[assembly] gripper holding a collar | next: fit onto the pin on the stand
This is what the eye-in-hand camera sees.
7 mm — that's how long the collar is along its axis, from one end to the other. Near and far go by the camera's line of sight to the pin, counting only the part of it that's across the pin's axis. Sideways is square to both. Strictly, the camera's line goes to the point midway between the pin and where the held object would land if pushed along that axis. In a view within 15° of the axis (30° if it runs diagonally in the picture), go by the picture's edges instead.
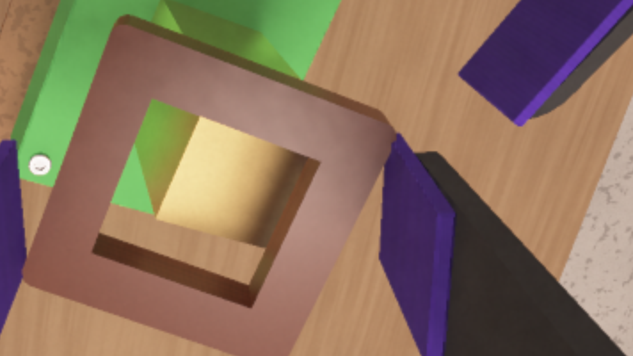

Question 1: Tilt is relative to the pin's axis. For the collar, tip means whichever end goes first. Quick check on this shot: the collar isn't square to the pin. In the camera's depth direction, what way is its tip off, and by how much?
Away from the camera, 9°

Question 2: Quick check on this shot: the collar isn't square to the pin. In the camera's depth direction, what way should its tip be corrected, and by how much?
Toward the camera, 9°

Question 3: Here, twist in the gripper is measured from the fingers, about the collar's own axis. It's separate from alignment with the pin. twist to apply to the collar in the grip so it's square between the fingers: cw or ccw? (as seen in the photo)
ccw

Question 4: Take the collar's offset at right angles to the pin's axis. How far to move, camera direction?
4.5 mm away from the camera.

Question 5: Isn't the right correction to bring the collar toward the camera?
No

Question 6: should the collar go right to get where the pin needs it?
yes

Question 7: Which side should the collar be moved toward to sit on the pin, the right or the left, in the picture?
right

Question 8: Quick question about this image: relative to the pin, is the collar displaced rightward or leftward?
It's displaced leftward.

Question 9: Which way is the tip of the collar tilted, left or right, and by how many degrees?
Right, 8 degrees

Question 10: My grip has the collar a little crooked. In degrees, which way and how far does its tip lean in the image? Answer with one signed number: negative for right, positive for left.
-8°

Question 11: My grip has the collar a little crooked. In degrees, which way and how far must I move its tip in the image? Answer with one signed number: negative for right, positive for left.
8°
